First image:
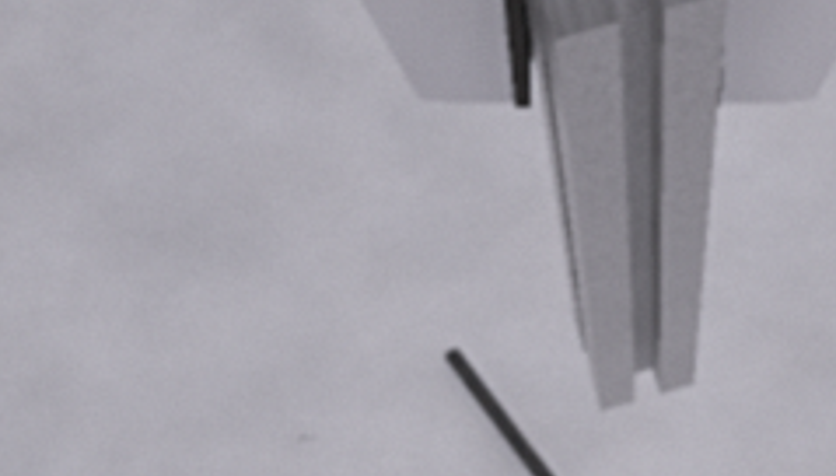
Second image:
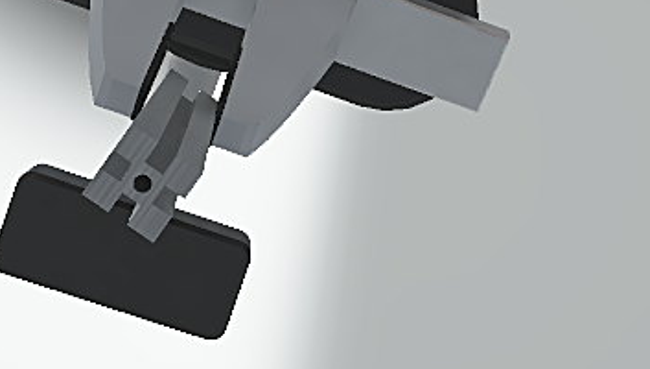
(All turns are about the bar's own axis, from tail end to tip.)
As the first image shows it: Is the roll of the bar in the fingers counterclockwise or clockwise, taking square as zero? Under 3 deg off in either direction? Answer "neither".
Counterclockwise
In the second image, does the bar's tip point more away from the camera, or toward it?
Toward
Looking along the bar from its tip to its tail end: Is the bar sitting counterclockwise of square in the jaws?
No
